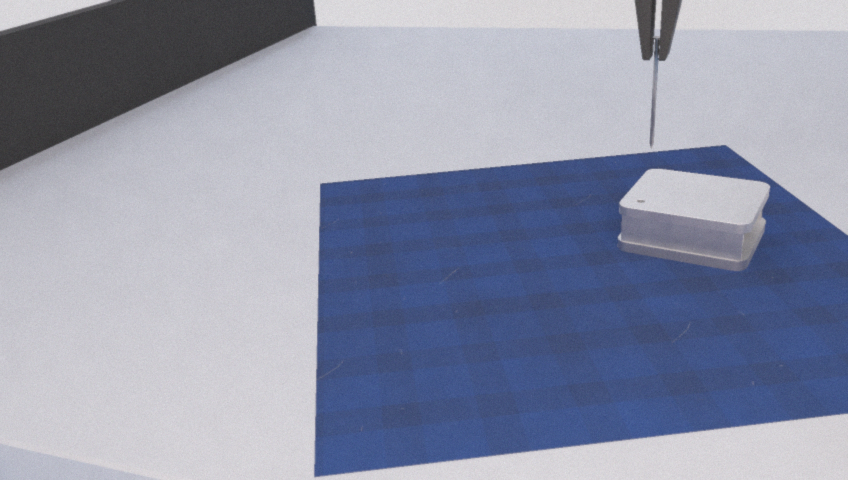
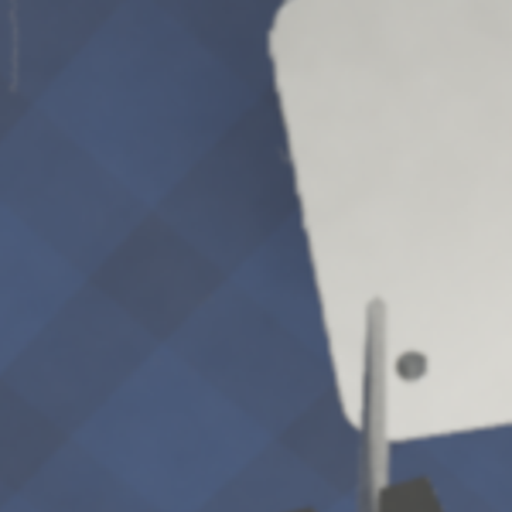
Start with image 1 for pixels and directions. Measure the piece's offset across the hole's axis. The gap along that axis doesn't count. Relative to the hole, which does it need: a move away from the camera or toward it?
toward

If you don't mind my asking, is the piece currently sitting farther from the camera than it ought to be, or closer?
farther

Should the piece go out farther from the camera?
No

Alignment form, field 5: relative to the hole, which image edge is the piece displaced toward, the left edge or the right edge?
Right edge

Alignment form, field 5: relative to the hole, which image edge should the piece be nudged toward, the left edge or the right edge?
Left edge

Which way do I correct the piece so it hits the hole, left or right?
left
